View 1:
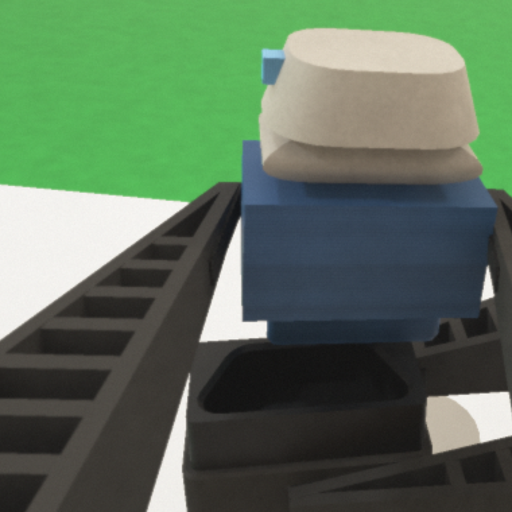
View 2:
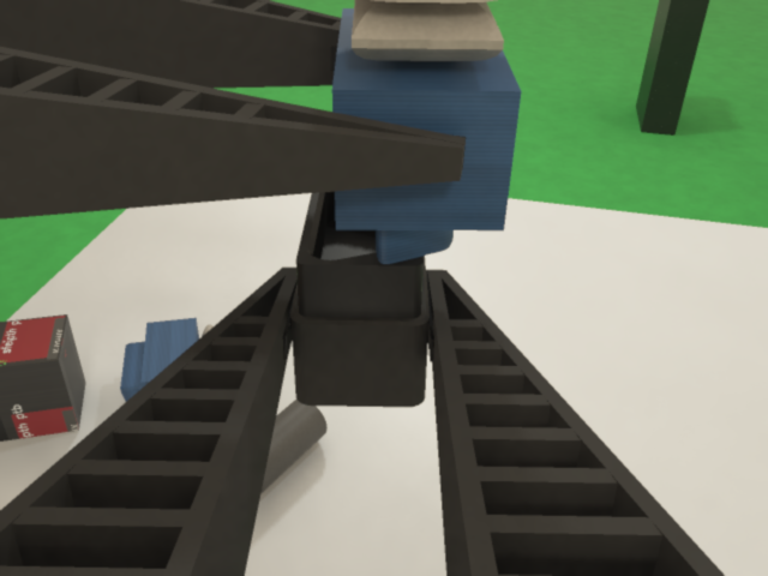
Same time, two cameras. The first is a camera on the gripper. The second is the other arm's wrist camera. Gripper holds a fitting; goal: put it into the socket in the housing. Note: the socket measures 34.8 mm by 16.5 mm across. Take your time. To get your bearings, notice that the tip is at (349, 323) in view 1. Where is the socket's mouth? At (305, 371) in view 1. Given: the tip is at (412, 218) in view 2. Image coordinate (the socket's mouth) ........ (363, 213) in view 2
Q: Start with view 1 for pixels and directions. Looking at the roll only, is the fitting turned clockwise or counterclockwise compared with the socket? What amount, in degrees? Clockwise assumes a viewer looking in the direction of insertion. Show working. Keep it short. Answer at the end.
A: Across its tip, its midline runs from (271, 324) to (425, 321)
Matched to the socket, that would run from (270, 323) to (425, 322)
So it's rolled about 1° counterclockwise
Final answer: counterclockwise, 1 deg
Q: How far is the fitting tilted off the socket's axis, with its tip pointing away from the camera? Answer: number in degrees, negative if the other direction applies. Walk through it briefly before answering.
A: If it were straight, the fitting would be seen about 54° from end-on
It's seen about 55° from end-on
Its rear end leans 55 - 54 = 1° away from the camera, so its tip points toward the camera
Final answer: -1
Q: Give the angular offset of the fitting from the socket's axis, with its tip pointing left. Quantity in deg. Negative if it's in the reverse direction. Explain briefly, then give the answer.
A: Tip at (349, 323)
50 mm back along its center line: (374, 62)
If it were straight, that would be at (352, 61)
The difference has a component of 22.5 px right
At about 6.34 px/mm, that's 22.5 / 6.34 = 3.5 mm
Its rear end leans asin(3.5 / 50) = 4° that way, so its tip points left
Final answer: 4
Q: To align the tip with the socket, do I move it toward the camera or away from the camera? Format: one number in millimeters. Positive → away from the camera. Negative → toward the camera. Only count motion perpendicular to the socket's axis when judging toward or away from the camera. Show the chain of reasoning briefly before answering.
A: View 1: tip at (349, 323), socket at (305, 371)
View 2: tip at (412, 218), socket at (363, 213)
Let g be the gap along the axis, d the offset away from view 1's camera, and s the offset to the right in view 1
s ≈ 7.9 mm
In view 1 it looks 8.4 mm out along the axis: 0.78 g + 0.63 d - 0.02 s = 8.4
In view 2 it looks 8.7 mm across the axis (right is positive): 0.99 d - 0.11 s = 8.7
Solving: g = 3.2 mm, d = 9.7 mm
Final answer: -9.7
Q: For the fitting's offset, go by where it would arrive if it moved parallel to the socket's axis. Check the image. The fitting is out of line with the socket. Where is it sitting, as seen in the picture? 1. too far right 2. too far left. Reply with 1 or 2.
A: 1
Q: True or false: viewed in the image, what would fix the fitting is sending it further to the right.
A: False
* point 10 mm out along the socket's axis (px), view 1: (304, 324)
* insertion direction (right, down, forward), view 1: [-0.04, 0.89, 0.46]
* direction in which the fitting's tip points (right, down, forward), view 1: [-0.11, 0.89, 0.44]
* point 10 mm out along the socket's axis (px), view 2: (363, 164)
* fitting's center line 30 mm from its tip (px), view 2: (419, 49)
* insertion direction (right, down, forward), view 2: [-0.01, 0.86, 0.52]
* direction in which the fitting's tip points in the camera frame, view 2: [-0.01, 0.82, 0.58]
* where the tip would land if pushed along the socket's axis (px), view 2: (411, 235)
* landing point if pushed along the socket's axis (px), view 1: (349, 337)
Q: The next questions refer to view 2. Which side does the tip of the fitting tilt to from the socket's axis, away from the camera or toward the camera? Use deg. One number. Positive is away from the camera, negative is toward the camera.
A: 4
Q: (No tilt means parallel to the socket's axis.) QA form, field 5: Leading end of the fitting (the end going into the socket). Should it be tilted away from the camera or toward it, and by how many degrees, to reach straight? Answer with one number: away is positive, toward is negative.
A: -4°
